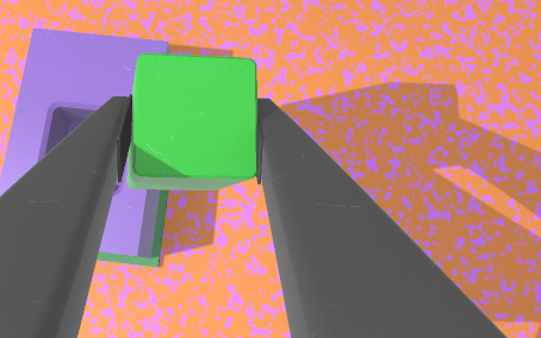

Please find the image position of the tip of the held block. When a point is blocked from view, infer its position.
[175, 142]
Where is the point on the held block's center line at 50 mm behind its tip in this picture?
[195, 116]
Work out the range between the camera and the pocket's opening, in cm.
24.7 cm
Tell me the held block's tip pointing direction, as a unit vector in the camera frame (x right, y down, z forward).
[-0.14, 0.27, 0.95]
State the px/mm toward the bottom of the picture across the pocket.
2.6
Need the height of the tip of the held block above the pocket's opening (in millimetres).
41.8 mm
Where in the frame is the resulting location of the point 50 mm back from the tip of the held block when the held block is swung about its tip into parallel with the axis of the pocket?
[160, 103]
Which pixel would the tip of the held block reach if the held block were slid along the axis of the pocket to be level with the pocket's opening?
[183, 163]
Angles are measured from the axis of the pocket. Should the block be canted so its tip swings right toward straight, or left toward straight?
Right
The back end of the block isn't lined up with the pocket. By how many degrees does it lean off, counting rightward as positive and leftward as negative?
+10°
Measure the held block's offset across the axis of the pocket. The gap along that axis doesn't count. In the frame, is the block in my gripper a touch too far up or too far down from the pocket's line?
down
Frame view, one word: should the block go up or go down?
up
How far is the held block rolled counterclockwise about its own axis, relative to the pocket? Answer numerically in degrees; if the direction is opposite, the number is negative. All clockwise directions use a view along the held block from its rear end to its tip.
6
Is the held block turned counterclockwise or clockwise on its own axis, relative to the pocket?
counterclockwise
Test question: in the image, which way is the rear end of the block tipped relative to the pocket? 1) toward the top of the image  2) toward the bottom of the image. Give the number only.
2
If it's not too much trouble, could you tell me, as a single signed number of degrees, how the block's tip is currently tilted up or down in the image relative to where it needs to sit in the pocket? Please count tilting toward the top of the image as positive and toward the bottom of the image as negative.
+4°
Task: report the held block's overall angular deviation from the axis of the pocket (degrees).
10 deg
